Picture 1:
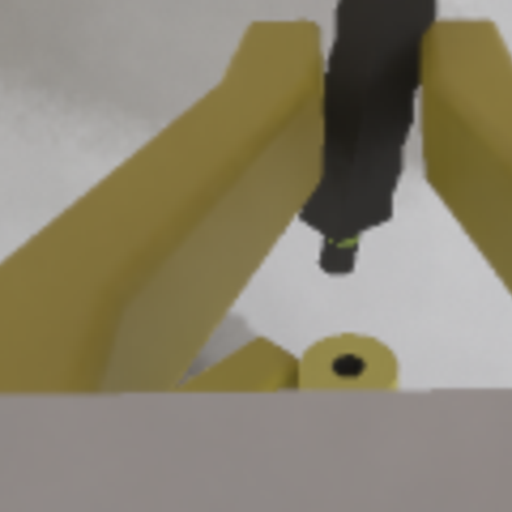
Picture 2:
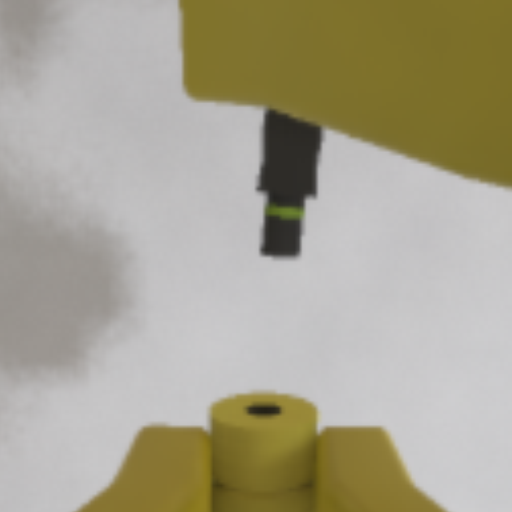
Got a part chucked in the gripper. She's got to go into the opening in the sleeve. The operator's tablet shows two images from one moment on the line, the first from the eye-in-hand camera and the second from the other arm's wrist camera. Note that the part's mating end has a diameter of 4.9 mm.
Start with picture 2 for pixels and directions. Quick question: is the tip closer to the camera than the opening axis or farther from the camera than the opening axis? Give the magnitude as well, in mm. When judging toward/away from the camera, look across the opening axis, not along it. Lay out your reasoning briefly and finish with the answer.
Picture 2: tip at [279, 256], opening at [263, 410]
Picture 1: tip at [336, 265], opening at [348, 366]
Let g be the gap along the axis, d the offset away from picture 2's camera, and s the offset to the right in picture 2
s ≈ 1.9 mm
In picture 2 it looks 19.1 mm out along the axis: 0.94 g + 0.33 d = 19.1
In picture 1 it looks -1.8 mm across the axis (right is positive): 0.67 d + 0.74 s = -1.8
Solving: g = 22.0 mm, d = -4.8 mm
=> closer, 4.8 mm
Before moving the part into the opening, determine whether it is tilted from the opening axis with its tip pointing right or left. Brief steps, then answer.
Tip at [279, 256]
10 mm back along its center line: [288, 175]
If it were straight, that would be at [280, 175]
The difference has a component of 7.9 px right
At about 8.17 px/mm, that's 7.9 / 8.17 = 1.0 mm
Its tail end leans asin(1.0 / 10) = 6° that way, so its tip points left
=> left
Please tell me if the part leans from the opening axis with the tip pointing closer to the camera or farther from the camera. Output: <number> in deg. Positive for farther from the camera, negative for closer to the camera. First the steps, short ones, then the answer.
If it were straight, the part would be seen about 78° from end-on
It's seen about 86° from end-on
Its tail end leans 86 - 78 = 8° farther from the camera, so its tip points closer to the camera
=> -8
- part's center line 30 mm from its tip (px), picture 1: [374, 71]
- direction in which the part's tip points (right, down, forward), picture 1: [-0.18, 0.89, 0.41]
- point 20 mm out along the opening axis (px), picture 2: [264, 263]
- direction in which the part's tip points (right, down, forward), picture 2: [-0.11, 0.97, 0.21]
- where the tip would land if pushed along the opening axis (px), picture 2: [278, 422]
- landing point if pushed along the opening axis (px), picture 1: [336, 389]
